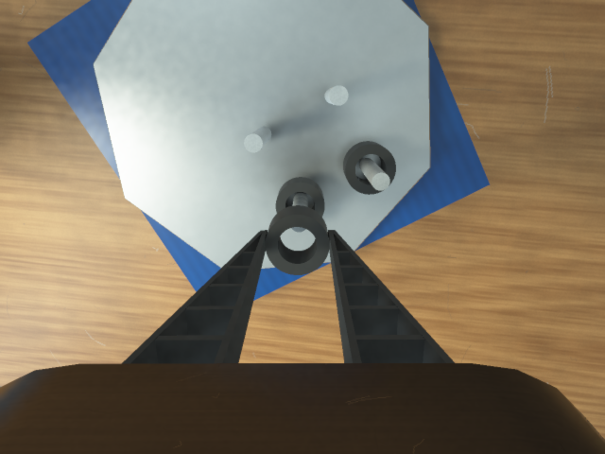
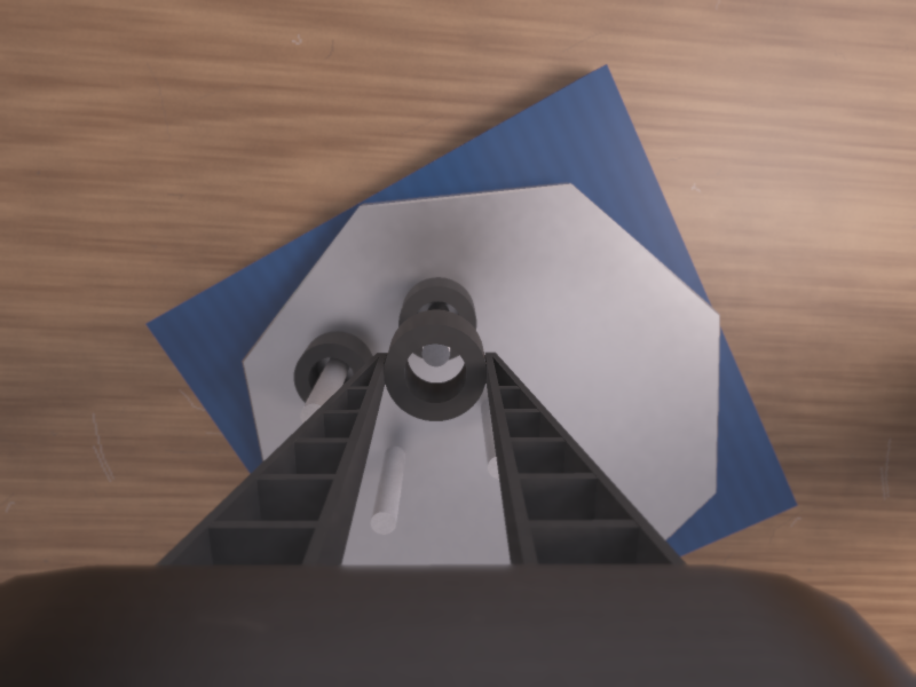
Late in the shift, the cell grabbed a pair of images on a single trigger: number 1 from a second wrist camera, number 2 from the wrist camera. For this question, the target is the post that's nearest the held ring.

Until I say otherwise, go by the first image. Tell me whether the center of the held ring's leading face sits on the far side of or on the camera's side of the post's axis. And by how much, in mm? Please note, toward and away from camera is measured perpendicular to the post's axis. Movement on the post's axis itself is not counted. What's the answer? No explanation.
2 mm to the far side

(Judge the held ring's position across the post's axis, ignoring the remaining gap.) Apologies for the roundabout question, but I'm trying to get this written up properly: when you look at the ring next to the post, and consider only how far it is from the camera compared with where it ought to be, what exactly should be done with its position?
Move it closer to the camera

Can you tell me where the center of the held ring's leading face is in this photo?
(298, 233)

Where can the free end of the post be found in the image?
(299, 223)

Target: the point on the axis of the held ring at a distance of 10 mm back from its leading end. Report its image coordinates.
(297, 241)

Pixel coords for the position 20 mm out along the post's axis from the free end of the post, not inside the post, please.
(298, 238)

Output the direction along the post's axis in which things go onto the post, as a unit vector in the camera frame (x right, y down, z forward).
[0.01, -0.30, 0.95]

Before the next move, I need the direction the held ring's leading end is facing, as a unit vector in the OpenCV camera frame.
[0.01, -0.30, 0.95]

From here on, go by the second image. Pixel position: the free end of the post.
(435, 353)

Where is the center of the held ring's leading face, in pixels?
(436, 355)

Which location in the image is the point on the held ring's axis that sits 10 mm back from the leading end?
(435, 367)

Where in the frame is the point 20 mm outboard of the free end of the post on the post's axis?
(434, 377)

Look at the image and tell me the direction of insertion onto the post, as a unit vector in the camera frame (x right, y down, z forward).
[0.01, -0.30, 0.95]

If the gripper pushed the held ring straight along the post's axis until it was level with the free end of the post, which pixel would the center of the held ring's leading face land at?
(436, 346)

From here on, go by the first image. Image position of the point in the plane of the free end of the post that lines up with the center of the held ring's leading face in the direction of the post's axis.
(298, 228)
